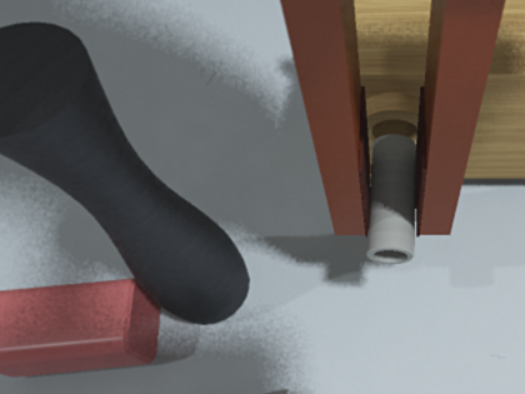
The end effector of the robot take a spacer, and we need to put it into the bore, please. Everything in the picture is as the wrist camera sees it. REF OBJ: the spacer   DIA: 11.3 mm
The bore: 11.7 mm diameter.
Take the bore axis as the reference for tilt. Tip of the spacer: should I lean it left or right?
Left.
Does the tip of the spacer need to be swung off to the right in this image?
No.
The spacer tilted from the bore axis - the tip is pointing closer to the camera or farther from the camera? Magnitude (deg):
1 deg closer
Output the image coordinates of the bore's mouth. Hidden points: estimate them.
[394, 134]
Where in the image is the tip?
[394, 146]
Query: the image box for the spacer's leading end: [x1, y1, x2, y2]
[372, 134, 416, 157]
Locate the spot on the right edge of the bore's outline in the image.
[416, 134]
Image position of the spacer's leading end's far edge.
[394, 157]
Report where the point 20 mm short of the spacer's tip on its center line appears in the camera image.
[391, 216]
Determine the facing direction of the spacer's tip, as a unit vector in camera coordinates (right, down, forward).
[0.03, -0.91, 0.42]
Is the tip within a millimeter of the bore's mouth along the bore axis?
No
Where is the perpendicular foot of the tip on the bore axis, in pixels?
[394, 146]
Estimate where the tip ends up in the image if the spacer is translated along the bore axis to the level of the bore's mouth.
[394, 134]
